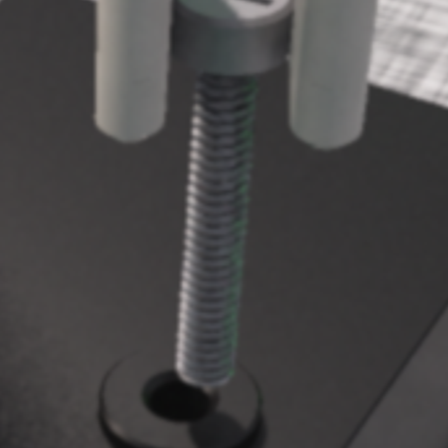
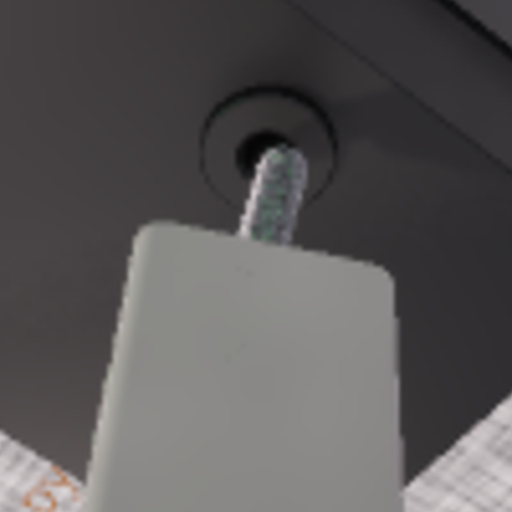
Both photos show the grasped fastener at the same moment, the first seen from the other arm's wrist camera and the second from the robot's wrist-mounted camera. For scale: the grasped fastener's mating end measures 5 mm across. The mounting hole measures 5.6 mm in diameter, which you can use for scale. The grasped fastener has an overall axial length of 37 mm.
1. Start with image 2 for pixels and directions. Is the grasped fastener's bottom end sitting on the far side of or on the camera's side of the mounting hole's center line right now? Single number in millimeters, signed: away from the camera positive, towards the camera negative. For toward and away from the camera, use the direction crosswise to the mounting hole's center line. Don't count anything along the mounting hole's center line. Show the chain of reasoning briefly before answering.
Image 2: tip at [284, 166], mounting hole at [267, 158]
Image 1: tip at [205, 371], mounting hole at [180, 396]
Let g be the gap along the axis, d the offset away from image 2's camera, and s the offset to the right in image 2
s ≈ 1.8 mm
In image 2 it looks 0.7 mm out along the axis: 0.48 g + 0.88 d - 0.01 s = 0.7
In image 1 it looks 2.3 mm out along the axis: 0.72 g - 0.12 d - 0.69 s = 2.3
Solving: g = 4.6 mm, d = -1.7 mm
So: -1.7

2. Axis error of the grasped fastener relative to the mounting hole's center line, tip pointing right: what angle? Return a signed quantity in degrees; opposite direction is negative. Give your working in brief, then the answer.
Tip at [284, 166]
10 mm back along its center line: [271, 212]
If it were straight, that would be at [281, 215]
The difference has a component of 10.3 px left
At about 10.14 px/mm, that's 10.3 / 10.14 = 1.0 mm
Its rear end leans asin(1.0 / 10) = 6° that way, so its tip points right
So: 6
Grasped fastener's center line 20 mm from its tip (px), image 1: [219, 179]
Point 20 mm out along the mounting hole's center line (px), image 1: [191, 225]
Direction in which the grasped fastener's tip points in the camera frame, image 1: [0.07, 0.81, 0.58]
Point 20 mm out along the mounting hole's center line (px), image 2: [260, 258]
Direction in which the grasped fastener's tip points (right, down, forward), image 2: [0.17, -0.55, 0.82]
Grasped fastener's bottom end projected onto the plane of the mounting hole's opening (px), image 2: [285, 144]
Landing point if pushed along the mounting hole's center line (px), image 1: [202, 408]
